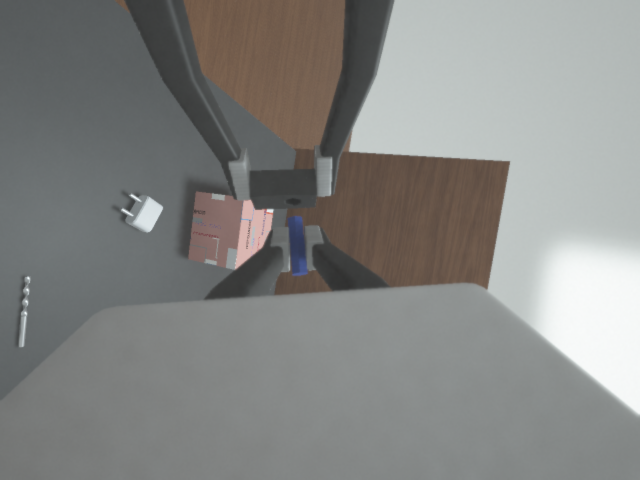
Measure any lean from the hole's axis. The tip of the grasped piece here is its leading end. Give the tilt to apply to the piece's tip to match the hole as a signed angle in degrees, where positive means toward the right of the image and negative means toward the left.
+2.4°
